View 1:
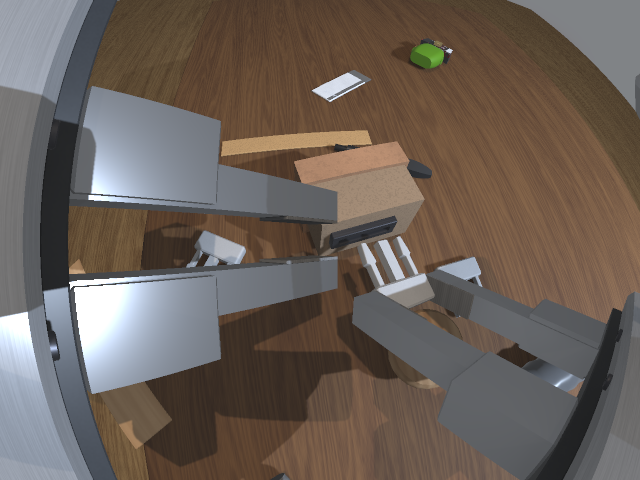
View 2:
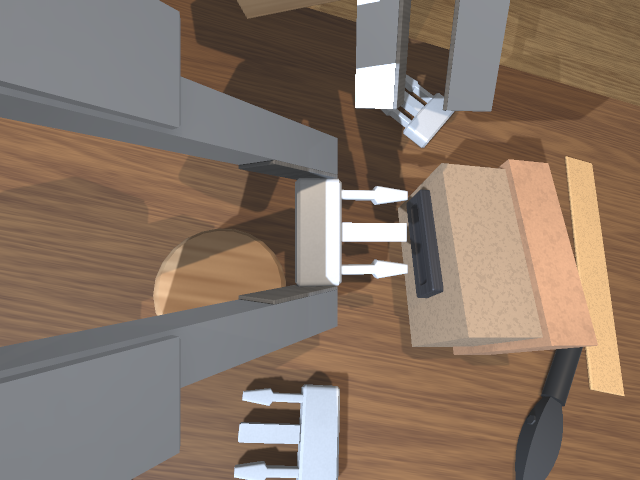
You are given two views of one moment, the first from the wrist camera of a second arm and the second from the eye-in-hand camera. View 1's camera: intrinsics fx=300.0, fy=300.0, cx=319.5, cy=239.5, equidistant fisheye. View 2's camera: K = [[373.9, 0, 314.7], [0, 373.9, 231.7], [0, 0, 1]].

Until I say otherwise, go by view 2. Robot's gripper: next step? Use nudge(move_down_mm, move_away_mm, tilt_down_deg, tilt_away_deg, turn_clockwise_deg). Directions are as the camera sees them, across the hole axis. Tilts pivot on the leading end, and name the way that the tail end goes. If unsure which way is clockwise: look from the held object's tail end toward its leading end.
nudge(3.7, 13.1, -3, -1, -21)
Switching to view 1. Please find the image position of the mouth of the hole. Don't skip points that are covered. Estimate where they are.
(364, 235)
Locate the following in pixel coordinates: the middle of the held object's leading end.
(379, 241)
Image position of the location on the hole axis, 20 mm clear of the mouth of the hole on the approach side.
(378, 266)
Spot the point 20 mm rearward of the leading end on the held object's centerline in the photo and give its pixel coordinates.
(396, 276)
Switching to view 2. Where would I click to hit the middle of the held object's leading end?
(404, 232)
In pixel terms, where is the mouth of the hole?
(418, 243)
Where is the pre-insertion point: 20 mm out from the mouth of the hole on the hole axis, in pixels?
(368, 240)
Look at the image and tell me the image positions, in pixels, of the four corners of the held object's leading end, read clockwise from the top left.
(402, 192), (407, 190), (407, 273), (402, 272)
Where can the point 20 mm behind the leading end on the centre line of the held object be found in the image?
(348, 232)
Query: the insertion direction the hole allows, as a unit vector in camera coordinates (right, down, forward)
[0.98, 0.05, 0.19]
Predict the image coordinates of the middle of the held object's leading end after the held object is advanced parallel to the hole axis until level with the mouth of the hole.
(435, 234)
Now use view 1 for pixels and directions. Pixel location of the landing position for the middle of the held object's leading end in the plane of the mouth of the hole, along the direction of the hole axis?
(371, 223)
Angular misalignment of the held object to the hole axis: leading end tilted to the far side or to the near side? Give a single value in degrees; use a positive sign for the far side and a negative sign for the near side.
-3
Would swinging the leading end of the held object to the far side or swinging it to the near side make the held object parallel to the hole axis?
far side
